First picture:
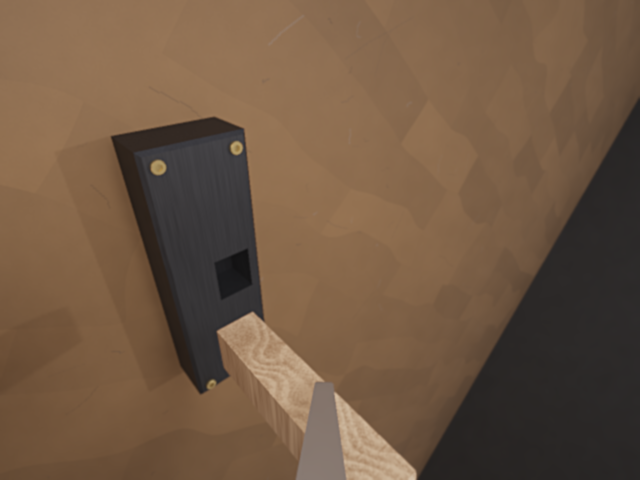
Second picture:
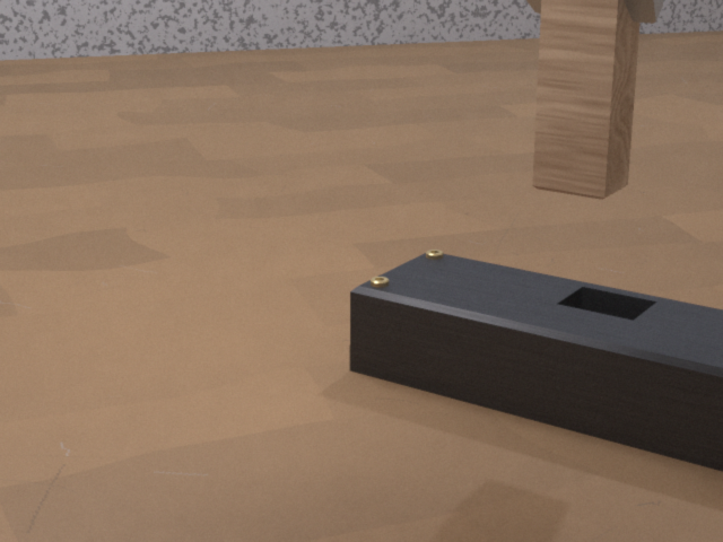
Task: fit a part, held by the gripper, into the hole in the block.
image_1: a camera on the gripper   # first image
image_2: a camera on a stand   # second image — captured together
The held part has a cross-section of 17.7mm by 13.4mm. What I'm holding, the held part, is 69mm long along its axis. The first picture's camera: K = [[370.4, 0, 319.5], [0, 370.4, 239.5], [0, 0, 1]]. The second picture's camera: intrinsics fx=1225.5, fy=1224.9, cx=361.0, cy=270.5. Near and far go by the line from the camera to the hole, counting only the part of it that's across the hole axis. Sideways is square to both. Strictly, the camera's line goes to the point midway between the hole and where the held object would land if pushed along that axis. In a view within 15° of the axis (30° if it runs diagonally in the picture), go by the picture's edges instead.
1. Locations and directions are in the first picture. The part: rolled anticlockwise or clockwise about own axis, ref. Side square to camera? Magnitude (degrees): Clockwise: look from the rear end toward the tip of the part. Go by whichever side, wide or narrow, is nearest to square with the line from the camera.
21.4° clockwise

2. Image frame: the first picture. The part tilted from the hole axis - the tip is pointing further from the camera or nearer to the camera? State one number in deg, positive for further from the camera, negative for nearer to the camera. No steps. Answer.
0.3
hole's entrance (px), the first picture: (234, 274)
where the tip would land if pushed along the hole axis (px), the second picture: (571, 323)

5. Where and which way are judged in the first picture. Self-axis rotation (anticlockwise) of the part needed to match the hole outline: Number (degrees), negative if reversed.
0.4

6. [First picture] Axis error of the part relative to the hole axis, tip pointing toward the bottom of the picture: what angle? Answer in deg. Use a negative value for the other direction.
-0.4
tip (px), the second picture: (580, 188)
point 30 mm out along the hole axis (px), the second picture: (615, 186)
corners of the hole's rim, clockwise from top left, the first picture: (214, 262), (248, 248), (252, 284), (221, 300)
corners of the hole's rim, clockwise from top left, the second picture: (556, 303), (582, 286), (657, 301), (633, 320)
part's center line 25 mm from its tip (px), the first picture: (280, 386)
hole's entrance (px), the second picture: (606, 302)
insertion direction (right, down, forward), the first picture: [-0.67, -0.41, 0.62]
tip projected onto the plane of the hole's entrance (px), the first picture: (193, 290)
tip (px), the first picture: (237, 338)
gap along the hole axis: 33 mm

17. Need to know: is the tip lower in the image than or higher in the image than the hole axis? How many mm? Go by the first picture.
16 mm lower

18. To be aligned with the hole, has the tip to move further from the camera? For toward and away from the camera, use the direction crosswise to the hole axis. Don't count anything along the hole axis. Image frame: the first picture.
yes

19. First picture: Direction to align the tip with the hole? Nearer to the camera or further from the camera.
further
